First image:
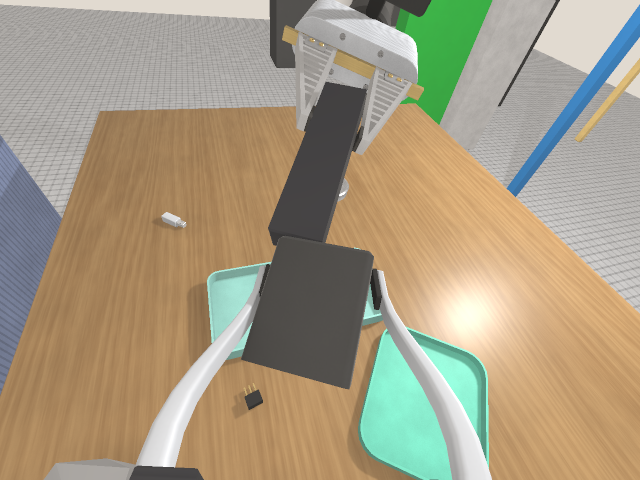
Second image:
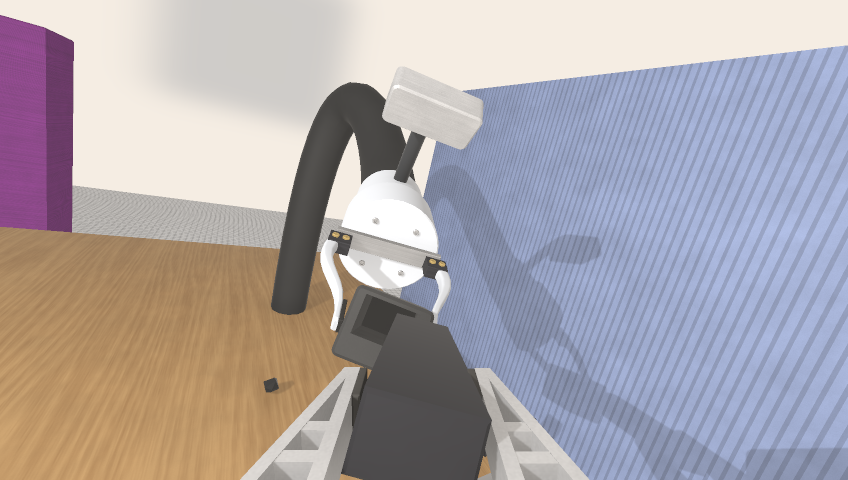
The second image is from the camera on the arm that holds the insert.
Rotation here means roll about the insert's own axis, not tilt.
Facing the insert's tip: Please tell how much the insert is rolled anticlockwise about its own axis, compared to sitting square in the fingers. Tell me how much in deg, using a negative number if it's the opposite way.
14
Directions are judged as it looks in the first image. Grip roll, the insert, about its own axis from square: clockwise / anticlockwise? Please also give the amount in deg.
Anticlockwise, 14°
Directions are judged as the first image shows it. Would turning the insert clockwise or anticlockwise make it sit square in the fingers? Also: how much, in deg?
Clockwise, 14°
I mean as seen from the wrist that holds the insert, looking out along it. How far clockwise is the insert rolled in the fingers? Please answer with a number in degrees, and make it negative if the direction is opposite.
14
